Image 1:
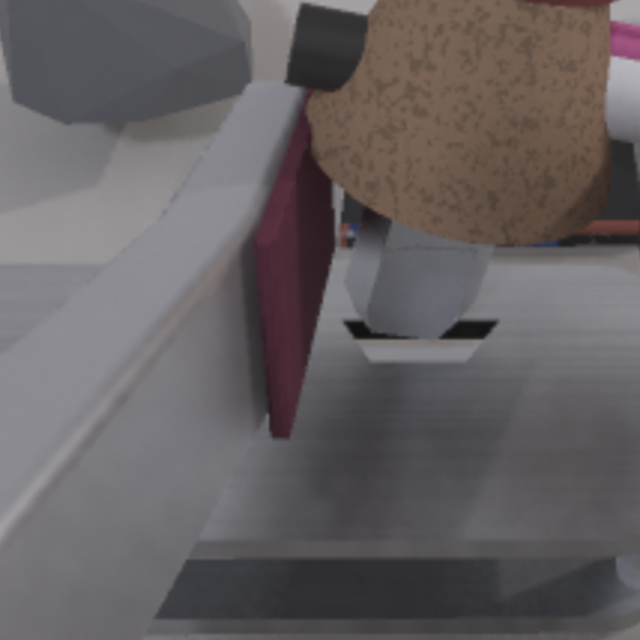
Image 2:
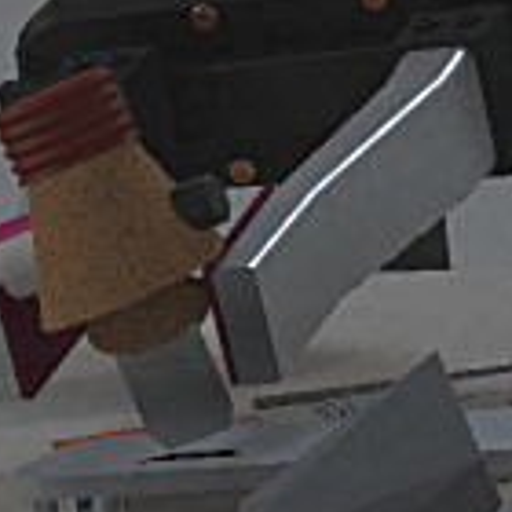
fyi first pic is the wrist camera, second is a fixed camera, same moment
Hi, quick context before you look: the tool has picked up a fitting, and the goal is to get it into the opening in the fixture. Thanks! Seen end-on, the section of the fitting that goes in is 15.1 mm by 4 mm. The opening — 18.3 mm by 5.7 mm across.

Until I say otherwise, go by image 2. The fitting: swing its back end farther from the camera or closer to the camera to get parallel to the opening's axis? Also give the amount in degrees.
farther, 2°

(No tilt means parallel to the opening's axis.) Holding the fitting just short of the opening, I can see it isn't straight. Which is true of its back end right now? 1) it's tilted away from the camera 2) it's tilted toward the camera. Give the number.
2

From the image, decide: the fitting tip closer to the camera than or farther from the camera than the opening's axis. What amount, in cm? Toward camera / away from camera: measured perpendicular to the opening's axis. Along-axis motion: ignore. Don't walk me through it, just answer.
0.0 cm

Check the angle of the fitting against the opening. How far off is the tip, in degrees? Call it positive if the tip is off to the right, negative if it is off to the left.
+17°

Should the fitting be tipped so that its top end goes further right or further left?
right

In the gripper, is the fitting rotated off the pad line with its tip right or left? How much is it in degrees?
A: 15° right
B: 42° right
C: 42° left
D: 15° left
A
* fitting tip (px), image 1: (403, 327)
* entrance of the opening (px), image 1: (419, 340)
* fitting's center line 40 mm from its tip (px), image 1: (497, 26)
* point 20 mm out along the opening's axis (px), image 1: (413, 219)
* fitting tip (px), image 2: (203, 436)
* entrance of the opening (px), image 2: (195, 455)
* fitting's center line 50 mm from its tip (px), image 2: (72, 144)
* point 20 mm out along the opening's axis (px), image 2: (179, 328)
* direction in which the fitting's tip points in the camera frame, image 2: [0.41, 0.91, 0.05]
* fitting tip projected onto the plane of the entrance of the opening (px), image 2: (206, 454)
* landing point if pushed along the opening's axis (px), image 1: (404, 342)

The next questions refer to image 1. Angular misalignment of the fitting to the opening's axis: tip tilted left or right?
left

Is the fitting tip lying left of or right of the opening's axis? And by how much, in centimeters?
left, 0.2 cm
